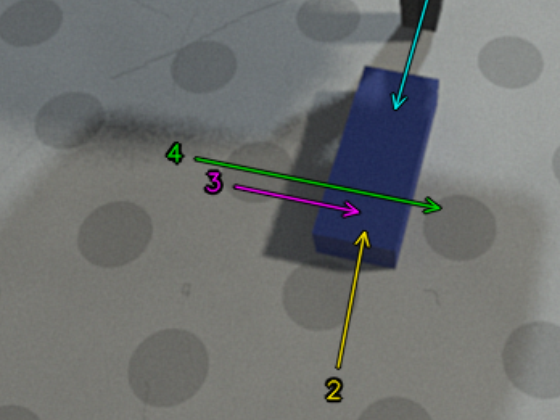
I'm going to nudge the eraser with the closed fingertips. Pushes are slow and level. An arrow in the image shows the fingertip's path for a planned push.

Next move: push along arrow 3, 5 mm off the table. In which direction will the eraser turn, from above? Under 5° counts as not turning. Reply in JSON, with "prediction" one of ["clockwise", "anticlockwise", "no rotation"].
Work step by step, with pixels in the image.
The push goes from (235, 186) to (357, 211).
In the image, it goes mostly right.
The center of mass is at (379, 163).
The push's line passes below the center of mass.
Pushing right, below the center of mass, turns it counterclockwise.
Answer: {"prediction": "anticlockwise"}
